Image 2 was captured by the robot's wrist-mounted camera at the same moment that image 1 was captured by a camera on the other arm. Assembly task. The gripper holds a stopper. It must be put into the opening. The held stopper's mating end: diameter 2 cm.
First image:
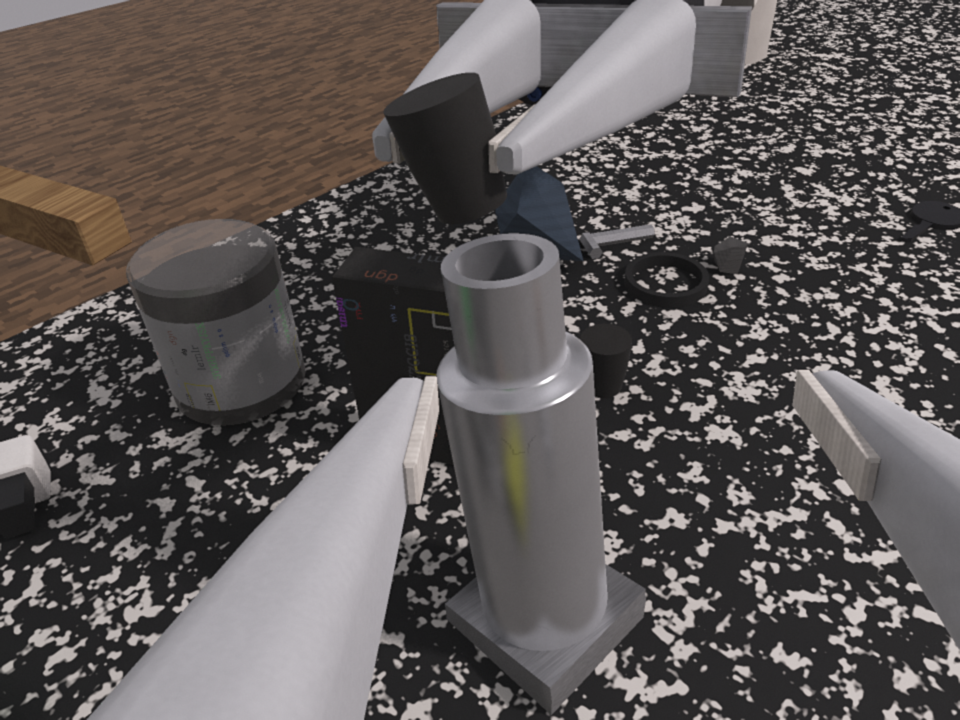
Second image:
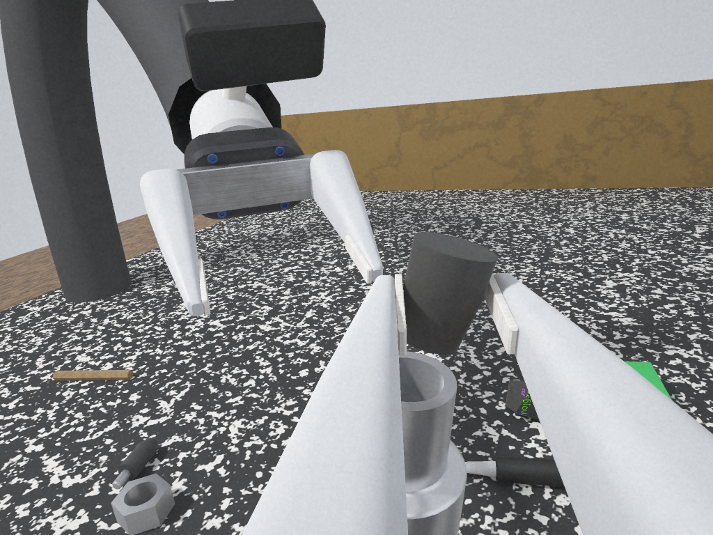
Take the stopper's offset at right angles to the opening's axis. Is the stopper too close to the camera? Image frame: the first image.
No.

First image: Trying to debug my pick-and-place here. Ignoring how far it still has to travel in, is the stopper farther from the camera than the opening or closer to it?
Farther

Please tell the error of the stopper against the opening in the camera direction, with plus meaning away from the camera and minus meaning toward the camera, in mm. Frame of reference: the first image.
+2.2 mm

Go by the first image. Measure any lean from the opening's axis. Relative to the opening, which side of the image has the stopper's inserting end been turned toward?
Right

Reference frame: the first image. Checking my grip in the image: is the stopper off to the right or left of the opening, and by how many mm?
Left, 4.4 mm

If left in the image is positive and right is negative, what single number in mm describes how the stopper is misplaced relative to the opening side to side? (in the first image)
+4.4 mm

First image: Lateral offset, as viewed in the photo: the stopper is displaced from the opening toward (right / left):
Left
